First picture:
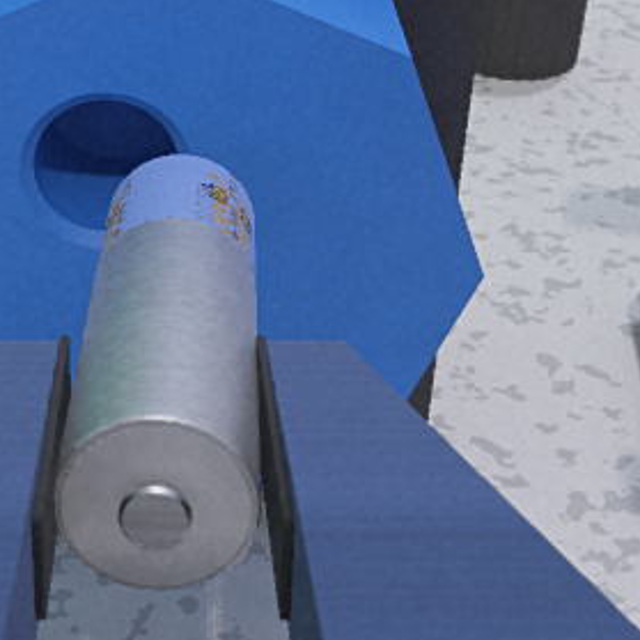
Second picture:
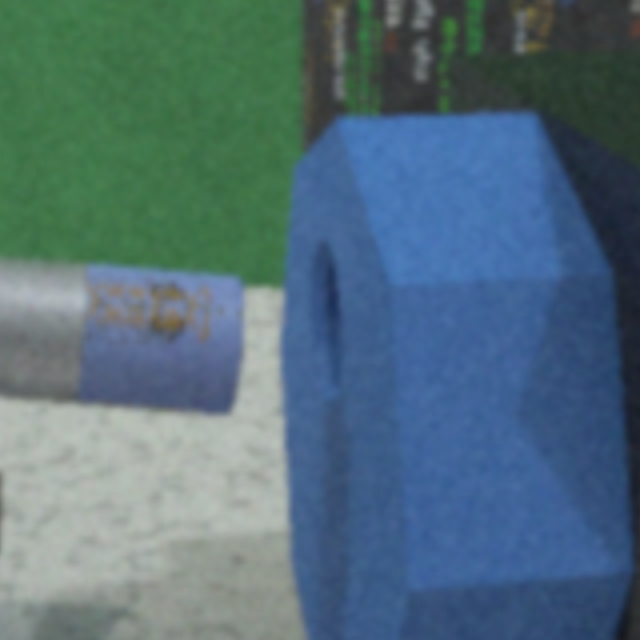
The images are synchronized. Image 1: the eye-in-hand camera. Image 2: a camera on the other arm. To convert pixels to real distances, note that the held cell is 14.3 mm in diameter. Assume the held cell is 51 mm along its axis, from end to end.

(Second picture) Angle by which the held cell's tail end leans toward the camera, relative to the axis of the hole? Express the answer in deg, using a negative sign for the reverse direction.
0
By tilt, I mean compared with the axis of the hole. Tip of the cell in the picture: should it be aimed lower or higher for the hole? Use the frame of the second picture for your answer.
higher
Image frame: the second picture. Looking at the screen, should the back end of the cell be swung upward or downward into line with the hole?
downward
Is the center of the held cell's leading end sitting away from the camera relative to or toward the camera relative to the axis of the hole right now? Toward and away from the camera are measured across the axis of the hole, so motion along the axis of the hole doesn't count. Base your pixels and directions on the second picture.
toward
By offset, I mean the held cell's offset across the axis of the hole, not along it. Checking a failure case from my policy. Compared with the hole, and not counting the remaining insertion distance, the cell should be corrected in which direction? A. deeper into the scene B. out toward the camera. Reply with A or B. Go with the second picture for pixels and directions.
A
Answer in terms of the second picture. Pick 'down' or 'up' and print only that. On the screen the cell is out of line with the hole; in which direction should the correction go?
up
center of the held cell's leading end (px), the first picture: [181, 223]
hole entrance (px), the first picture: [106, 173]
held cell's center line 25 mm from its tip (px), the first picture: [170, 340]
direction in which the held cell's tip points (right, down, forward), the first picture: [0.05, -0.49, 0.87]
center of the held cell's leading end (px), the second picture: [236, 347]
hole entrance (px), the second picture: [325, 322]
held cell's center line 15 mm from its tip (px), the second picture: [89, 335]
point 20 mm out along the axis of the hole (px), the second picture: [139, 330]
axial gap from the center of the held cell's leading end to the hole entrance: 10.8 mm
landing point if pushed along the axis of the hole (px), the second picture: [339, 342]
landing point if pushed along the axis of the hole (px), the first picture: [180, 172]
